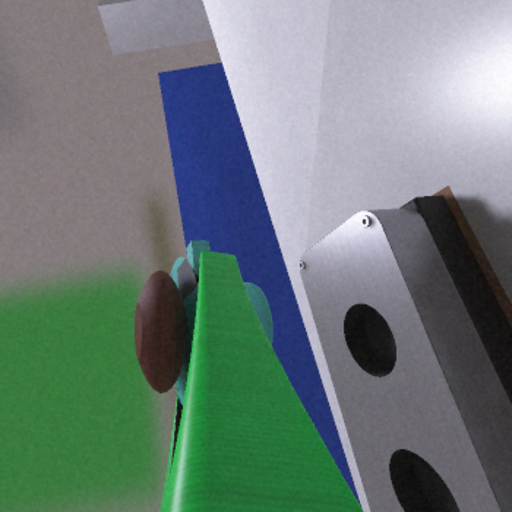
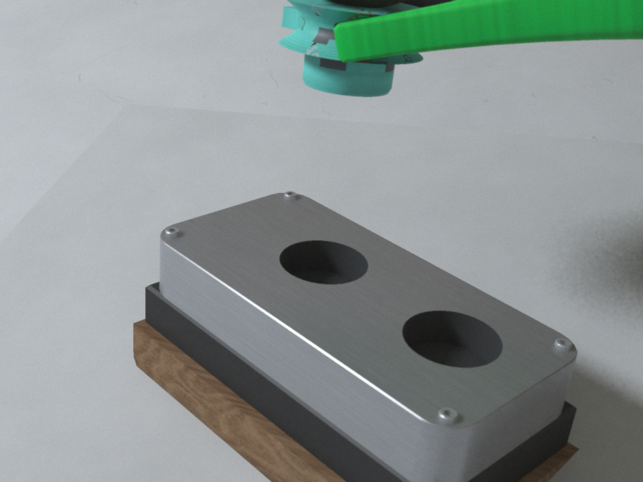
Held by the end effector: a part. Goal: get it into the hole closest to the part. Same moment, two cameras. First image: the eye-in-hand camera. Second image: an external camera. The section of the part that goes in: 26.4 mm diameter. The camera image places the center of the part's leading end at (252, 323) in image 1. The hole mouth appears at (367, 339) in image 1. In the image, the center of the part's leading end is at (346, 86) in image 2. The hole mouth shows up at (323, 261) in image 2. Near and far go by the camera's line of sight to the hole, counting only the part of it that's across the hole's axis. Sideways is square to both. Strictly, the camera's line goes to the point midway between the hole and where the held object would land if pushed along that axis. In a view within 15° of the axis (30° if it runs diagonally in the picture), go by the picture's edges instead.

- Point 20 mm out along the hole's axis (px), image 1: (322, 347)
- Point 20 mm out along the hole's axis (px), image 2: (330, 201)
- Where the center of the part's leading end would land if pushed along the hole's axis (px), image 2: (330, 236)
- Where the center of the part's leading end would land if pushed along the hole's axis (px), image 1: (380, 303)
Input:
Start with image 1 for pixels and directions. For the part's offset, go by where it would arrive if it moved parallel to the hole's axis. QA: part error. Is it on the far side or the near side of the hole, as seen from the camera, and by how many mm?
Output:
Near side, 12.3 mm
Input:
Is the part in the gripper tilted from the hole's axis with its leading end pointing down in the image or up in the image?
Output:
Down
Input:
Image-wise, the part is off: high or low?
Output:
High
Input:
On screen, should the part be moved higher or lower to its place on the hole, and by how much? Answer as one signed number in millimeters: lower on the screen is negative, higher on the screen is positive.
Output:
-11.5 mm
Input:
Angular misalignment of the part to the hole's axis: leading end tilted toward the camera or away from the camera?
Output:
Away
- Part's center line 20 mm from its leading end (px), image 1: (192, 327)
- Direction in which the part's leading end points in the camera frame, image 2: [-0.11, 0.93, 0.36]
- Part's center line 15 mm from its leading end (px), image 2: (352, 35)
